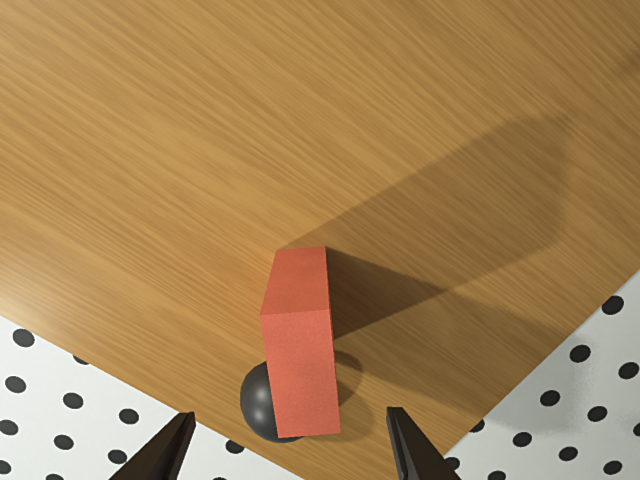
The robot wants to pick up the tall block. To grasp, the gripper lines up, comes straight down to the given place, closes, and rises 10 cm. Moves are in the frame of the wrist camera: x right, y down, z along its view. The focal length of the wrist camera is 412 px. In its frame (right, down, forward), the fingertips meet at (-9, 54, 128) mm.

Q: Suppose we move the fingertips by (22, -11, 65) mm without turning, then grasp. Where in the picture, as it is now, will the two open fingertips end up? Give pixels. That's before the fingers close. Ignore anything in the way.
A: (284, 335) and (410, 331)

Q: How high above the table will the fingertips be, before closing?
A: 42 mm

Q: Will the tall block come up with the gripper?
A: No.

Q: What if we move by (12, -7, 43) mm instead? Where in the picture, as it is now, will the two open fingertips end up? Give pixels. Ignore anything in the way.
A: (255, 355) and (397, 351)

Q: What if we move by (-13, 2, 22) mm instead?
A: (179, 396) and (341, 392)
